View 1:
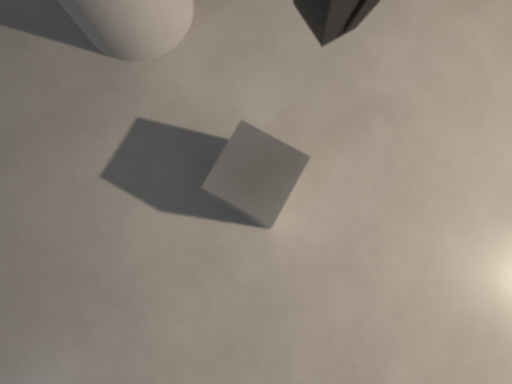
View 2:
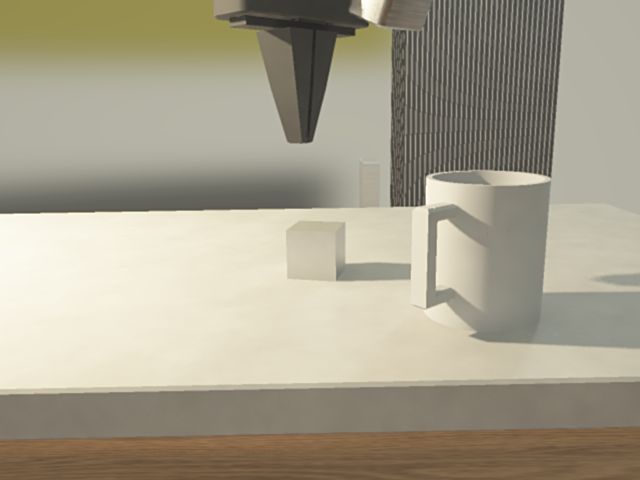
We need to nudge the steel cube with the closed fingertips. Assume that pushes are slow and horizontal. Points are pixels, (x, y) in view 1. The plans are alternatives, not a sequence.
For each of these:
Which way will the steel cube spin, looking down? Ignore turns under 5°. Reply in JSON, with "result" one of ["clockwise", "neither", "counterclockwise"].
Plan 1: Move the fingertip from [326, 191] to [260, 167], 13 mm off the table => {"result": "counterclockwise"}
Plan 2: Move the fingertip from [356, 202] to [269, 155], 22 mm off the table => {"result": "counterclockwise"}
